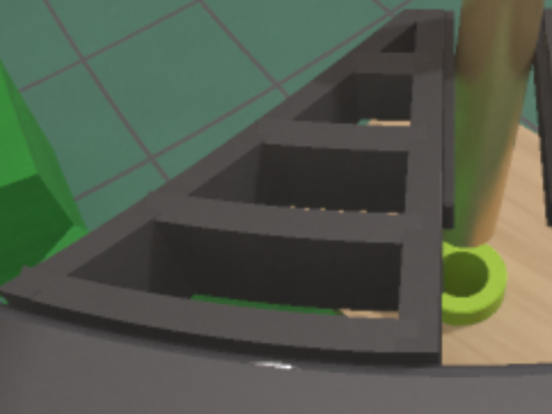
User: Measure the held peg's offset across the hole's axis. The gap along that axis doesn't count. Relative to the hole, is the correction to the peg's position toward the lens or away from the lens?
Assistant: Away from the lens

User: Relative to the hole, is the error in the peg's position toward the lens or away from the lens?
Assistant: Toward the lens

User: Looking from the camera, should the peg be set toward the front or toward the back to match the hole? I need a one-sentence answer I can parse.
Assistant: It should be set toward the back.

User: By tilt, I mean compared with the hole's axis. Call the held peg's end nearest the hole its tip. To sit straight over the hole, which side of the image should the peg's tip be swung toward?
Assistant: Right

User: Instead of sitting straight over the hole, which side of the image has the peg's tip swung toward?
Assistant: Left

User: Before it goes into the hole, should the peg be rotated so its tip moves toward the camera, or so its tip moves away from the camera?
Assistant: It should be rotated so its tip moves away from the camera.

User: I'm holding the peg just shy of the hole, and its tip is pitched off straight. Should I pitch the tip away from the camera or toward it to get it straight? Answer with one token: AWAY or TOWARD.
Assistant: AWAY
